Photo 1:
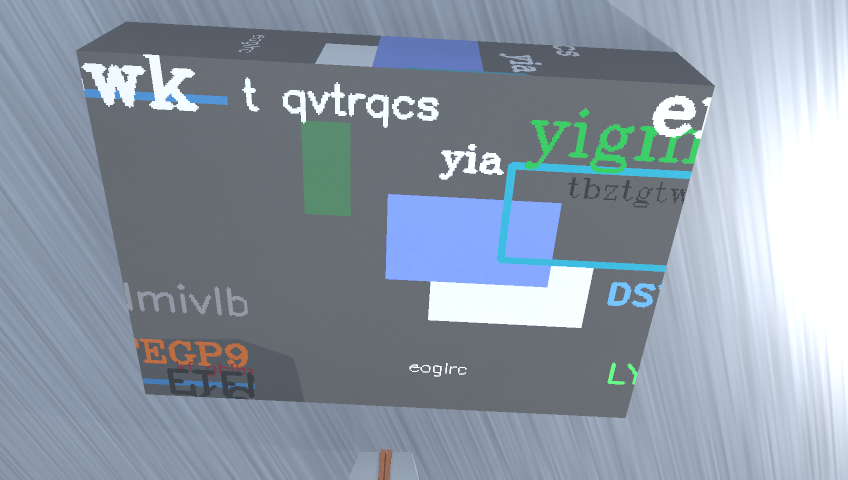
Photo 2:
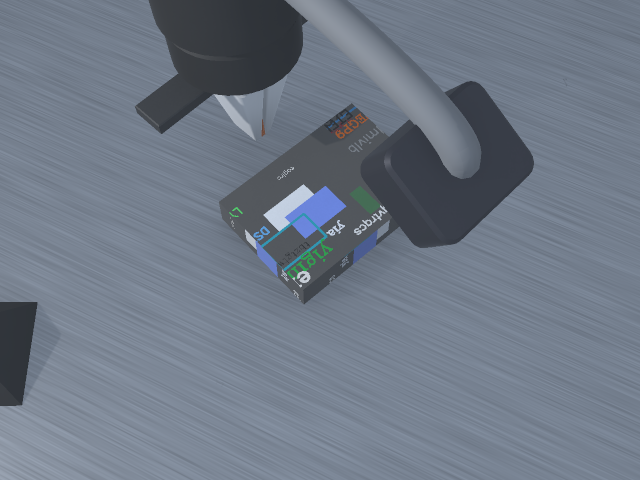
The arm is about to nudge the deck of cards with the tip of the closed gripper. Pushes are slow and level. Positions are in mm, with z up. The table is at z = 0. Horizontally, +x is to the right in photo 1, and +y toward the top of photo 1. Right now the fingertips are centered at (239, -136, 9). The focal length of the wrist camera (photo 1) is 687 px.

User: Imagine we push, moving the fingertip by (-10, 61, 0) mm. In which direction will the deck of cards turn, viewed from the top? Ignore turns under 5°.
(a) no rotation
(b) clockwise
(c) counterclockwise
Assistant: b

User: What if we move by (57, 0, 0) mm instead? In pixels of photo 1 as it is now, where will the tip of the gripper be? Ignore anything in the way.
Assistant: (667, 478)
